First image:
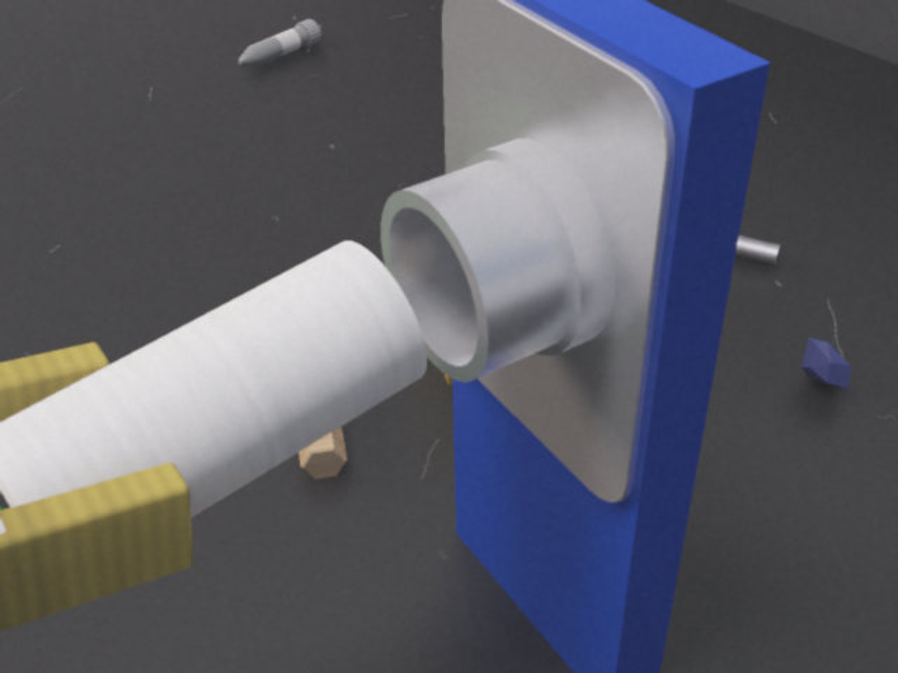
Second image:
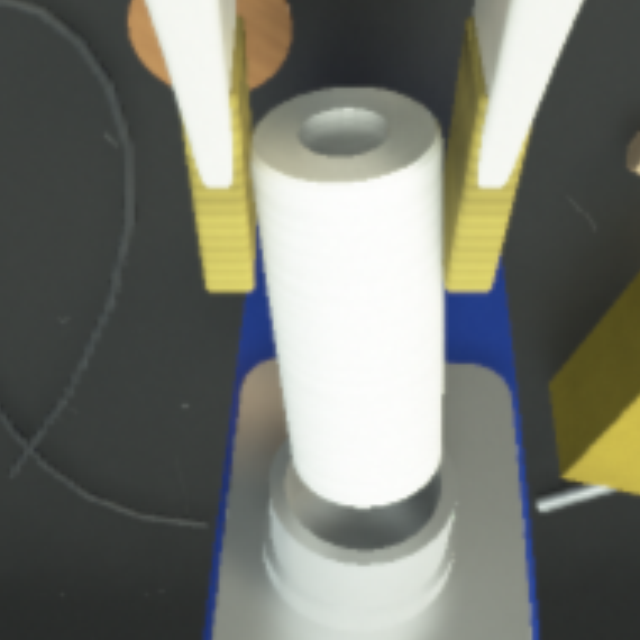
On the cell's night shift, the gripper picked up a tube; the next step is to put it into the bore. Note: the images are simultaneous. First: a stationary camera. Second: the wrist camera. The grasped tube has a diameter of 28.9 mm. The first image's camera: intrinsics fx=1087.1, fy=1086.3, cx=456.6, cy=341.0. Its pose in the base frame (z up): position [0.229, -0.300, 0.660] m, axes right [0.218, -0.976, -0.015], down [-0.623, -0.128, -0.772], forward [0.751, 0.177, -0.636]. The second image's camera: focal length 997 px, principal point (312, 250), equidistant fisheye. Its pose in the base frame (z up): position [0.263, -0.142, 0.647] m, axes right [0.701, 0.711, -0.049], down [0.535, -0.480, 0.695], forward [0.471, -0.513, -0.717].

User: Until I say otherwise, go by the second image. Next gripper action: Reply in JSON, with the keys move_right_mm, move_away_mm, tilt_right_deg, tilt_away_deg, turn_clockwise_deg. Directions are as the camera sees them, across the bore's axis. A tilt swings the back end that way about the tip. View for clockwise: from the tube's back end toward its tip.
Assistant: {"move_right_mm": -0.1, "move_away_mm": -1.0, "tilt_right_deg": 5, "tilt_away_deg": -5, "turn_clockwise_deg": 0}
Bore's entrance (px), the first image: (431, 287)
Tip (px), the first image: (379, 311)
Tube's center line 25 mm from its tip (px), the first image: (264, 377)
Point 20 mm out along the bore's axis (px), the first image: (337, 324)
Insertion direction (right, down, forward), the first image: [0.84, -0.35, 0.41]
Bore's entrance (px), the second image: (363, 482)
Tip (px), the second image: (366, 446)
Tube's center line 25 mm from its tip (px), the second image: (360, 355)
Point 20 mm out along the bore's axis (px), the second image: (367, 424)
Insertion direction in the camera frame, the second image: [0.00, 0.72, 0.70]
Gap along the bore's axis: 11.2 mm
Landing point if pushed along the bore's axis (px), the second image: (364, 478)
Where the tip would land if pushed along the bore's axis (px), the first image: (431, 291)

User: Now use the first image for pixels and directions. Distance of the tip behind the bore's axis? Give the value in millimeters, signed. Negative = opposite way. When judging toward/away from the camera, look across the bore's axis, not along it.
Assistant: +0.8
